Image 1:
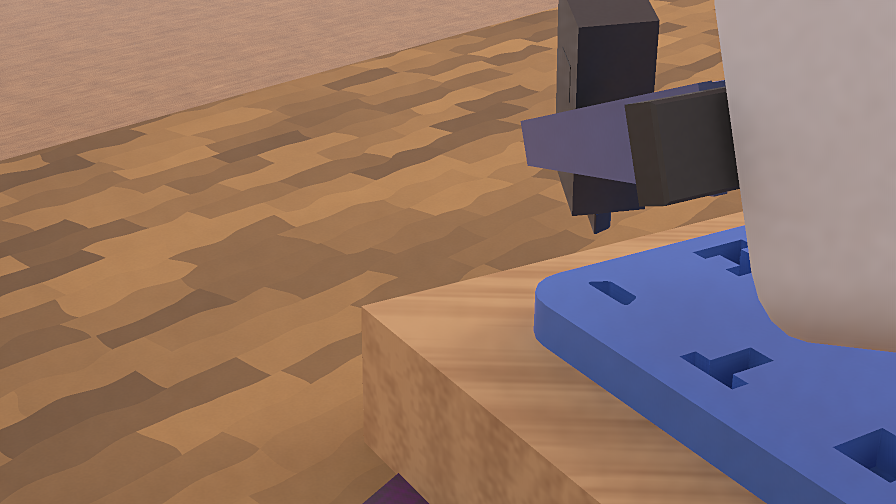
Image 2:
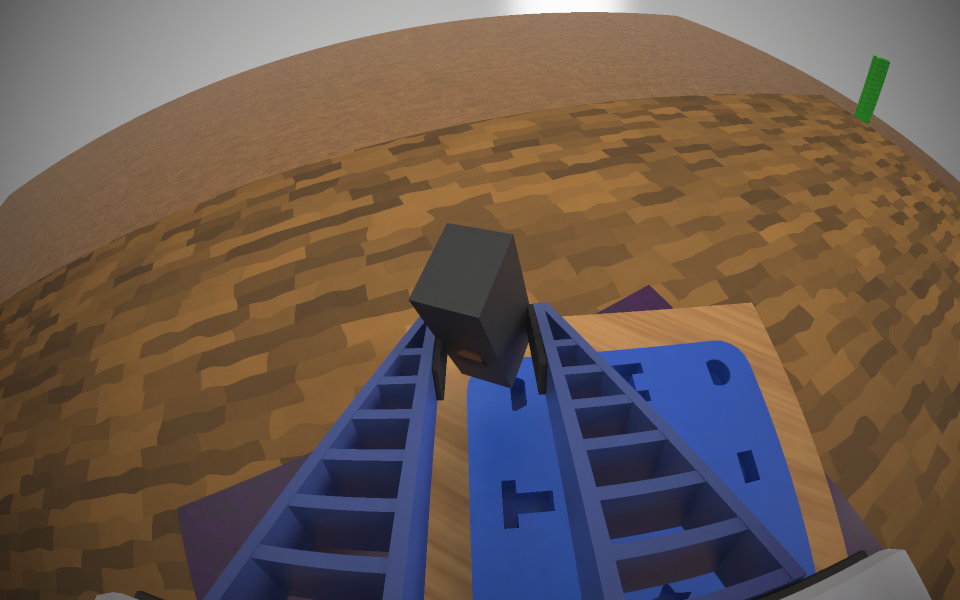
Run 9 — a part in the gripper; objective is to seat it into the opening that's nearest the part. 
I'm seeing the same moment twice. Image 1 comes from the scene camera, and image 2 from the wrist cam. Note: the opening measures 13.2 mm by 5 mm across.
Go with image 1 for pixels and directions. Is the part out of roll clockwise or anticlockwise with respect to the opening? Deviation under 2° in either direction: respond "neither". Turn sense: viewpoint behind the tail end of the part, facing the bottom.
Clockwise
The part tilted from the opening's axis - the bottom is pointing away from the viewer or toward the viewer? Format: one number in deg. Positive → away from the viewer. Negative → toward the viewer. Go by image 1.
15
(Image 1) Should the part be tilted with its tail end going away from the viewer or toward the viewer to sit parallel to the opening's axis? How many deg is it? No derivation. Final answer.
Away, 15°
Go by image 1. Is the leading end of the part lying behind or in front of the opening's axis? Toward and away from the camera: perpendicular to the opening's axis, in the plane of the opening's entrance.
In front
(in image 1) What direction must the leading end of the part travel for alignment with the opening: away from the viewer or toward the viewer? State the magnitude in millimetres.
Away, 2 mm
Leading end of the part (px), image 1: (597, 216)
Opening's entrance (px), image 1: (614, 291)
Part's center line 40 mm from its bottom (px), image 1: (605, 47)
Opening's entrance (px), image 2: (518, 392)
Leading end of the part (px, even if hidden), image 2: (503, 360)
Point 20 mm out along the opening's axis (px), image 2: (520, 359)
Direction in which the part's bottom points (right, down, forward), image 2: [0.21, 0.49, 0.85]
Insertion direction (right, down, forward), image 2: [0.05, 0.66, 0.75]
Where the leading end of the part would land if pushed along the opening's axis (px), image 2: (503, 389)
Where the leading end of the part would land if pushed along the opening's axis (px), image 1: (592, 293)
